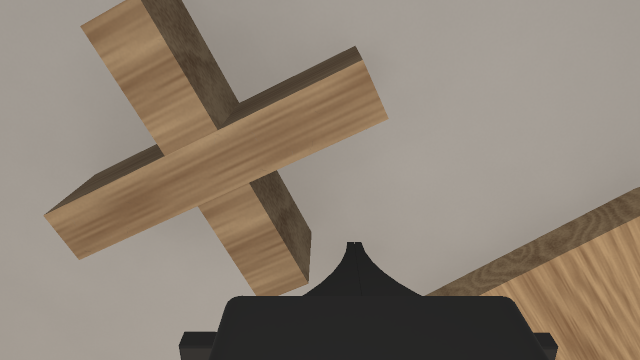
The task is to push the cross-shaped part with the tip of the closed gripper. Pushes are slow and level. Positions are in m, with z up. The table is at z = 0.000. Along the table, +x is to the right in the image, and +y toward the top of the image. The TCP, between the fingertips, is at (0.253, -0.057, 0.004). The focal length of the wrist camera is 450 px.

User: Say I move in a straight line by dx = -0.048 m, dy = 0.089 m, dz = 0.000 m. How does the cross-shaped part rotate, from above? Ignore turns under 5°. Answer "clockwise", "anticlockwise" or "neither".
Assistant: anticlockwise
